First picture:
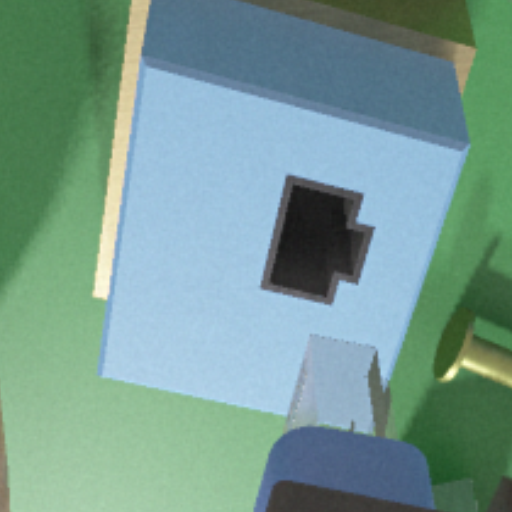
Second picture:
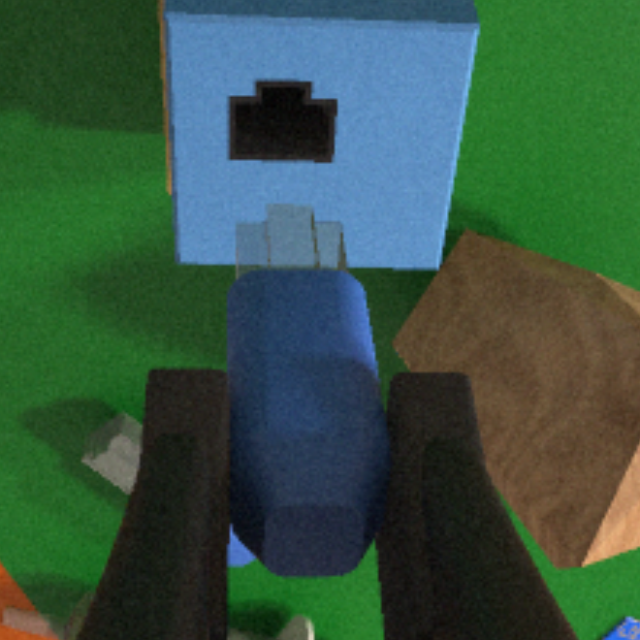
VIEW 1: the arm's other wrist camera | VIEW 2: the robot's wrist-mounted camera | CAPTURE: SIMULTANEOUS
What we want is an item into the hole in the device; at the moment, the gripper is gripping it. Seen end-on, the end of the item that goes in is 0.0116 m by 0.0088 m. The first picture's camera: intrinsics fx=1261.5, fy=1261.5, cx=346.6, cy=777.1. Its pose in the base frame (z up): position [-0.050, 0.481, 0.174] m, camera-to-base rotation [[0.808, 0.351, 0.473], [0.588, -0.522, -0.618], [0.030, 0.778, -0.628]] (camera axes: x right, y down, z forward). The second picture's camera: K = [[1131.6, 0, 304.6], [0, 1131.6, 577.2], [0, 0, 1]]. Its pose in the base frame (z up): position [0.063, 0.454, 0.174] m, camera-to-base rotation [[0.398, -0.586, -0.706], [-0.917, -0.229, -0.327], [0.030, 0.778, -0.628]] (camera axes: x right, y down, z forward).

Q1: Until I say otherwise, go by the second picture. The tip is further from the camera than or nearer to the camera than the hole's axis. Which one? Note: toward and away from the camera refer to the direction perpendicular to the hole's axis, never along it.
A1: nearer
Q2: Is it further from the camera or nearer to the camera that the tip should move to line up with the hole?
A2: further
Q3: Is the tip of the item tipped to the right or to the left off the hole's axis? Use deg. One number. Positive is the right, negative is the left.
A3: -2
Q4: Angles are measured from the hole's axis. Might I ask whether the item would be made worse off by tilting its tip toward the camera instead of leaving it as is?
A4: No
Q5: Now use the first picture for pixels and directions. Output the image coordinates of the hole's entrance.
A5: (310, 242)
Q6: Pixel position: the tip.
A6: (327, 389)
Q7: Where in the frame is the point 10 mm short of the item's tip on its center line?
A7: (335, 454)
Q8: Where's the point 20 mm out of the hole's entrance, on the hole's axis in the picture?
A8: (312, 342)
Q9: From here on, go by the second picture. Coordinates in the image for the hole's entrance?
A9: (282, 129)
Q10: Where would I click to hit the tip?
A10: (287, 248)
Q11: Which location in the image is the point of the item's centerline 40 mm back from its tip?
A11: (309, 496)
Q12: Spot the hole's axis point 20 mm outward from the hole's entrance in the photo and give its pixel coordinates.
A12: (285, 220)
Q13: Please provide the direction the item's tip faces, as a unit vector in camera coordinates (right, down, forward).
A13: [-0.06, -0.74, 0.67]
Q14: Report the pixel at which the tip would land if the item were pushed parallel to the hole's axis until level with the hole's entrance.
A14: (282, 119)
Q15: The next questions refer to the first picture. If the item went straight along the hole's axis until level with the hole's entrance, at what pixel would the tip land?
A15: (322, 246)
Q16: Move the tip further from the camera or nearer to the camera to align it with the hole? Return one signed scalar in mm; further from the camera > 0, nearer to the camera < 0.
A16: -0.4
